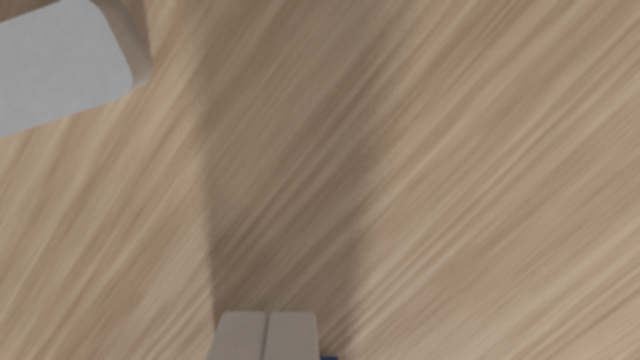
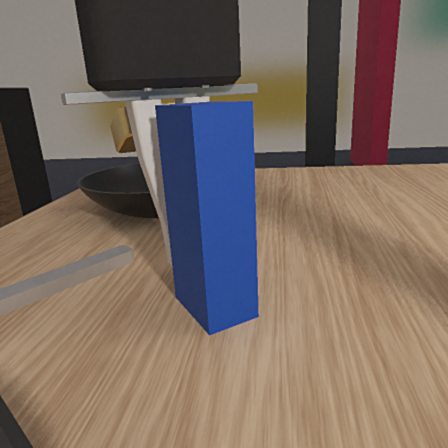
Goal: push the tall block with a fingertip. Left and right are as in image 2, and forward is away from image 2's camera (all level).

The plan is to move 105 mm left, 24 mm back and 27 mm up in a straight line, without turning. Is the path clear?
Yes
